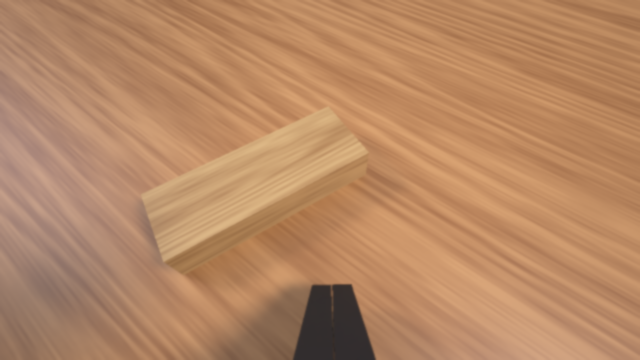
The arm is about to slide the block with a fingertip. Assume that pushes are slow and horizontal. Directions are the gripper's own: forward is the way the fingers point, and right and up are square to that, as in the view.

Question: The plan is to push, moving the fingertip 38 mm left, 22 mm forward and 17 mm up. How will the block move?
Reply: It slides, and turns clockwise by about 20° (seen from above).

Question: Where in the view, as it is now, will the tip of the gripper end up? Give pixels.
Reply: (218, 219)

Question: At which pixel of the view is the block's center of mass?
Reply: (261, 183)

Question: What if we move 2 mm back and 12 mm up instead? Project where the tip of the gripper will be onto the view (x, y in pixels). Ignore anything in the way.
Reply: (331, 274)
